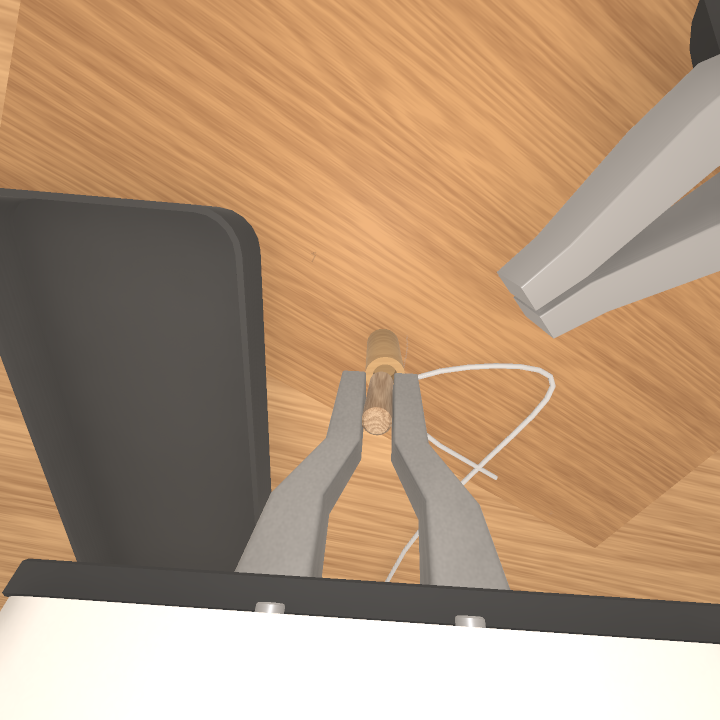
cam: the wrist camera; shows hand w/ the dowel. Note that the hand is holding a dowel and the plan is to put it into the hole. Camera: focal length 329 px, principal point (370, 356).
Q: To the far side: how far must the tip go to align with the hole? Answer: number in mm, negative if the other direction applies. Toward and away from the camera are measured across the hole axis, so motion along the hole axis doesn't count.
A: 0
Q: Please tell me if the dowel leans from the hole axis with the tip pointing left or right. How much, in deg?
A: 3° right
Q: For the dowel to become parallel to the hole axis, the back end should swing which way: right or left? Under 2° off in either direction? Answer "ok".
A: right
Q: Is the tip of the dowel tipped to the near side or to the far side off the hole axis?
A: far side
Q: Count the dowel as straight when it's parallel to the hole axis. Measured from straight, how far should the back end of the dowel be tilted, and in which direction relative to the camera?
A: 7°, away from the camera
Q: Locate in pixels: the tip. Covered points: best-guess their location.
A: (381, 381)
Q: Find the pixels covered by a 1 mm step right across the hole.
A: 2.7
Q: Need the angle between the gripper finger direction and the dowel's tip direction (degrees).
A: 34
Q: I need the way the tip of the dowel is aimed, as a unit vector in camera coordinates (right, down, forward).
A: [0.07, -0.27, 0.96]
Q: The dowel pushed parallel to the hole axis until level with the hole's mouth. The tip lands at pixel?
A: (381, 375)
